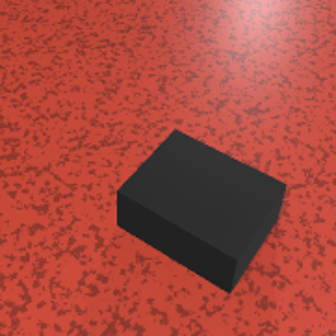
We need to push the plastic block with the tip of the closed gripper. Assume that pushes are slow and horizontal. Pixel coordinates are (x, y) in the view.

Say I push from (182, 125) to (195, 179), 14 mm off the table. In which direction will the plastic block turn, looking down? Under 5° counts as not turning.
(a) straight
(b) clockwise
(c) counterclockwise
c
